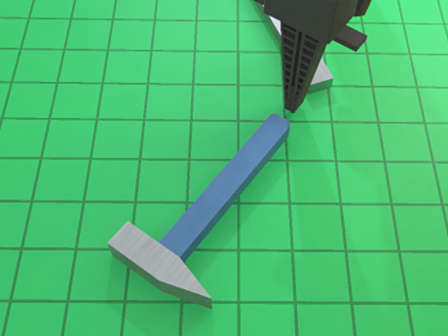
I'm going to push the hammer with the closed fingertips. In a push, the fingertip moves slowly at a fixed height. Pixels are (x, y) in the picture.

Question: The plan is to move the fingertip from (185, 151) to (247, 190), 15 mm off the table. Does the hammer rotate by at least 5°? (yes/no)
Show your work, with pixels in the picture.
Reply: In the picture, it goes mostly right.
The center of mass is at (163, 254).
The push's line passes above the center of mass.
Pushing right, above the center of mass, turns it clockwise.
Answer: yes
